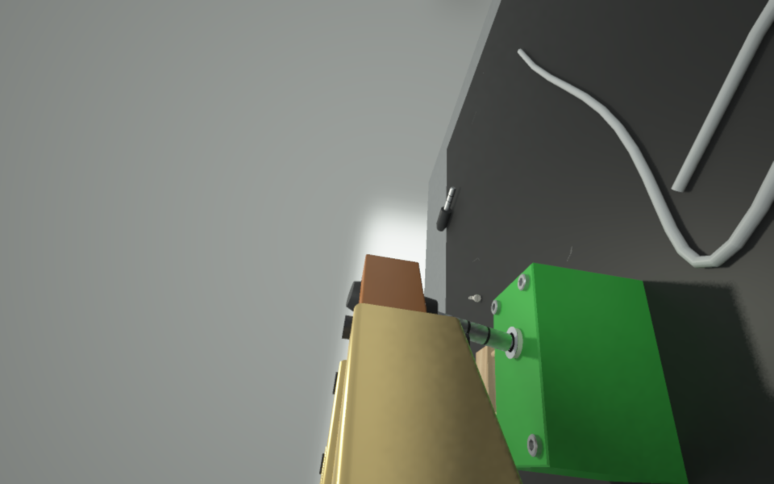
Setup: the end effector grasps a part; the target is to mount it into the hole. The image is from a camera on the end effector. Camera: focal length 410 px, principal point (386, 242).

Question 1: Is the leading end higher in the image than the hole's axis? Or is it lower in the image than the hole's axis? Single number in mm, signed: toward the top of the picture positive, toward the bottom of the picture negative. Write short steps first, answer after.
Leading end at (509, 343), hole at (510, 342)
Gap along the axis ≈ 1.7 mm
Pushed straight in, it lands at (514, 343)
Its miss has a component of 1.0 px toward the bottom of the picture
Scale that way ≈ 2.9 px/mm
Offset = 1.0 / 2.9 = 0.3 mm
So: -0.3

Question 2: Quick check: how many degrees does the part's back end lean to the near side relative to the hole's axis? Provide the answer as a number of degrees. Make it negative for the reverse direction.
6

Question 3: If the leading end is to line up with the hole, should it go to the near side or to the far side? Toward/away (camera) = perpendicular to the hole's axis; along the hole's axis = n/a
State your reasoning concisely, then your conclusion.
Leading end at (509, 343), hole at (510, 342)
Gap along the axis ≈ 1.7 mm
Pushed straight in, it lands at (514, 343)
Its miss has a component of 3.3 px to the near side
Scale that way ≈ 1.16 px/mm
Offset = 3.3 / 1.16 = 2.8 mm
So: Far side

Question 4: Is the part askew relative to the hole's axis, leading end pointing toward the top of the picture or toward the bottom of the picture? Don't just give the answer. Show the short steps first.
Leading end at (509, 343)
50 mm back along its center line: (374, 301)
If it were straight, that would be at (367, 322)
The difference has a component of 21.2 px toward the top of the picture
At about 3.03 px/mm, that's 21.2 / 3.03 = 7.0 mm
Its back end leans asin(7.0 / 50) = 8° that way, so its leading end points toward the bottom of the picture
So: Down

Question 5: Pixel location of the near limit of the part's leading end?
(512, 343)

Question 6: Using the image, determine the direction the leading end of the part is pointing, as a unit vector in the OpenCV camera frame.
[0.94, 0.31, 0.15]
